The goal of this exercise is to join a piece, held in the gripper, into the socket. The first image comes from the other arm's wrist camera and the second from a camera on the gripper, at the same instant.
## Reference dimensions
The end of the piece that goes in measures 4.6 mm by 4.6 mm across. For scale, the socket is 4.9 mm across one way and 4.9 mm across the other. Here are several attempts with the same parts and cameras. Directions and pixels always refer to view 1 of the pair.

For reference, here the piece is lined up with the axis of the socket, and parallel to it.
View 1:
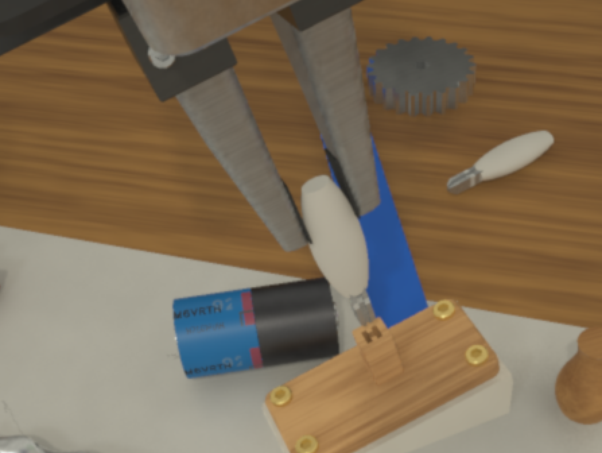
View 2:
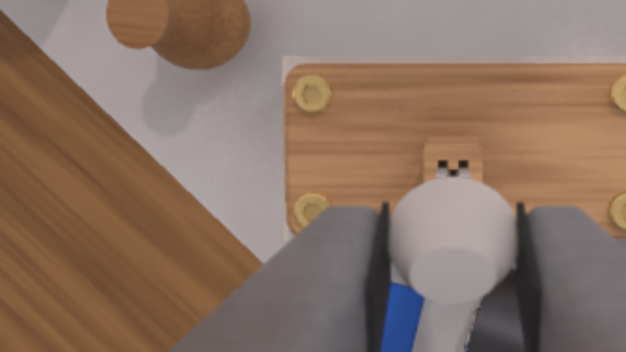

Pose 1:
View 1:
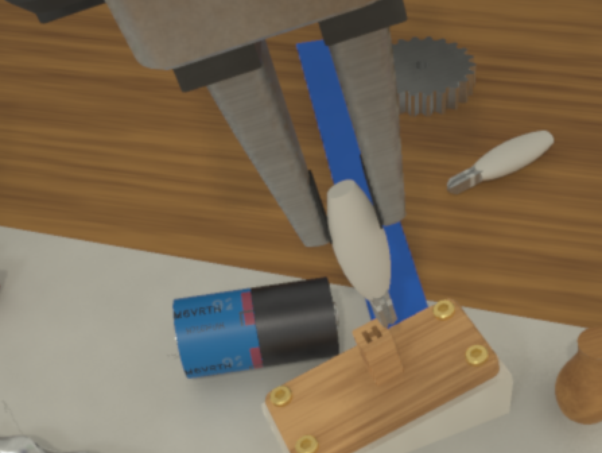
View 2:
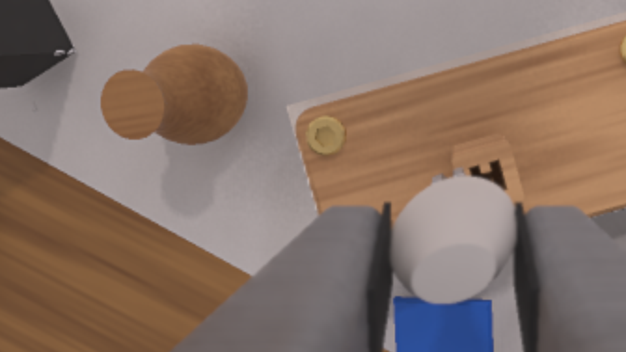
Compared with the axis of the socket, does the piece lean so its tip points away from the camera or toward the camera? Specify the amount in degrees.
Away, 0.4 deg

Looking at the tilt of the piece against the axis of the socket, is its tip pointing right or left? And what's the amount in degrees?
Right, 0.1 deg

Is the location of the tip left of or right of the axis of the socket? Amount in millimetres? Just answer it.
Right, 5.5 mm
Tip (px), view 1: (388, 323)
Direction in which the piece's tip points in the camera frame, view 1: [0.23, 0.52, 0.82]
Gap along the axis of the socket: 2.2 mm
